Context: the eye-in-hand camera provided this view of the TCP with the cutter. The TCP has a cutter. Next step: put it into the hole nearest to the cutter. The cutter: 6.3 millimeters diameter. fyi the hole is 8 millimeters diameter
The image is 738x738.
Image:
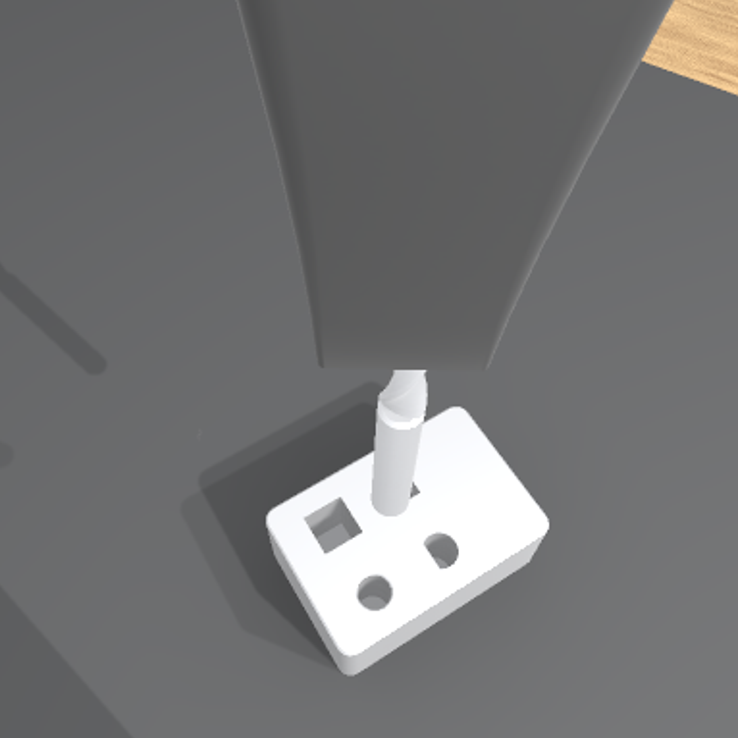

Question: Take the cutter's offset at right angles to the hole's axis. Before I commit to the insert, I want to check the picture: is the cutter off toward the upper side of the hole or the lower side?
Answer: It's off toward the lower side in the picture.
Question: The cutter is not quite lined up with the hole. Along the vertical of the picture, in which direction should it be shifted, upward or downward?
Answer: Upward
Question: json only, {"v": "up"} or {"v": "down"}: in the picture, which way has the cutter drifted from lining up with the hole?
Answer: {"v": "down"}
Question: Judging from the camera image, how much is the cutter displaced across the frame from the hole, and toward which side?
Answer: 1 mm toward the right
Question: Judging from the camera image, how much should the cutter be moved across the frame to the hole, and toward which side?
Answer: 1 mm toward the left
